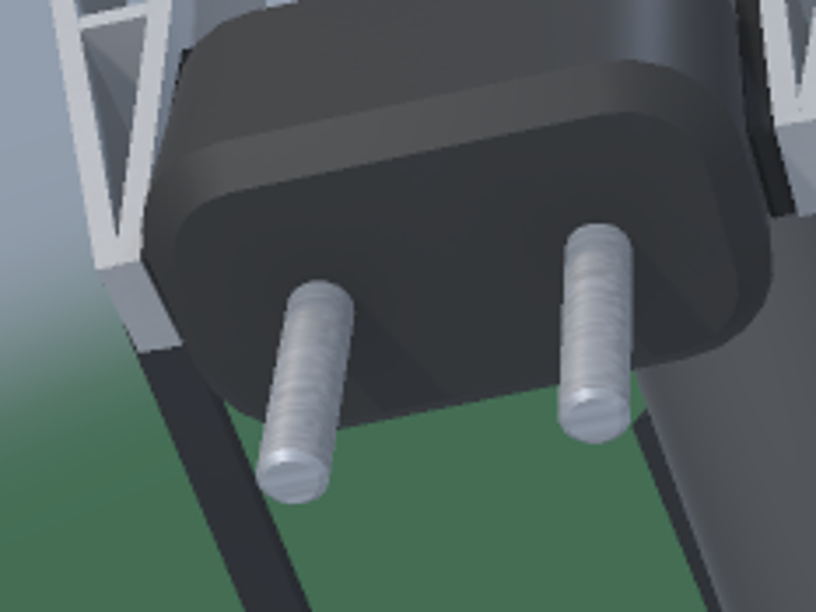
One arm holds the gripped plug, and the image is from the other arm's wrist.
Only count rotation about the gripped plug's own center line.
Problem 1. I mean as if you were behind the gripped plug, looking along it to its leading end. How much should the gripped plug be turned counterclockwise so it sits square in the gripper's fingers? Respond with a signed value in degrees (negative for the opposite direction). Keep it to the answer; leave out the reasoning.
0
